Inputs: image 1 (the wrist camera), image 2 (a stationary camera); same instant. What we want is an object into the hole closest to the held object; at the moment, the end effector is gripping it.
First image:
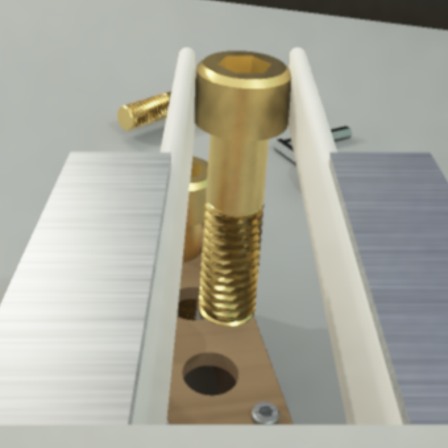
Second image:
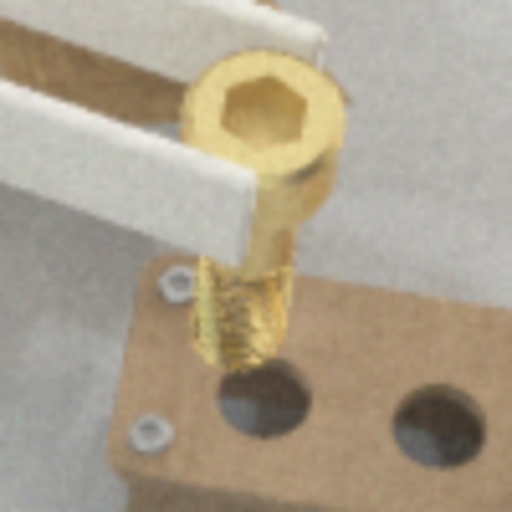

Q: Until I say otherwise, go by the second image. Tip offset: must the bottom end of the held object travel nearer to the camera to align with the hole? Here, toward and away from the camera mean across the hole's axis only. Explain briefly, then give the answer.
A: The second image: bottom at (236, 331), hole at (264, 396)
The first image: bottom at (227, 308), hole at (210, 373)
Let g be the gap along the axis, d the offset away from the second image's camera, and s the offset to the right in the second image
s ≈ -4.6 mm
In the second image it looks 7.6 mm out along the axis: 0.46 g + 0.89 d + 0.01 s = 7.6
In the first image it looks 11.7 mm out along the axis: 0.75 g - 0.19 d + 0.63 s = 11.7
Solving: g = 19.1 mm, d = -1.3 mm
Answer: No
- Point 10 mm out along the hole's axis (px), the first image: (213, 332)
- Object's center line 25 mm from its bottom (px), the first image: (235, 197)
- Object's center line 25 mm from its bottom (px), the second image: (248, 233)
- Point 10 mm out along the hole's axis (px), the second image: (269, 360)
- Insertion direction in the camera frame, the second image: [0.02, 0.44, 0.90]
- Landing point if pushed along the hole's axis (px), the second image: (227, 400)
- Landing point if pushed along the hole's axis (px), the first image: (221, 388)
